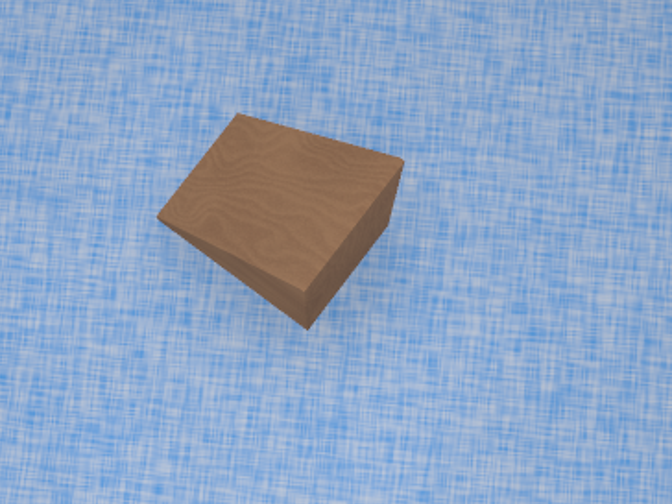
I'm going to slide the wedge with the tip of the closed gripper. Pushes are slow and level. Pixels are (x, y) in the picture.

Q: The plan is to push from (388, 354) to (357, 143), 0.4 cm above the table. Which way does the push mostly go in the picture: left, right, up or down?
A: up

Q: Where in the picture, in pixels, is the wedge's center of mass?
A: (292, 220)

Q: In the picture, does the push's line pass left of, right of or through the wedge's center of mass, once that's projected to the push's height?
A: Right of it

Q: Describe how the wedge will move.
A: It slides, and turns counterclockwise by about 35° (seen from above).
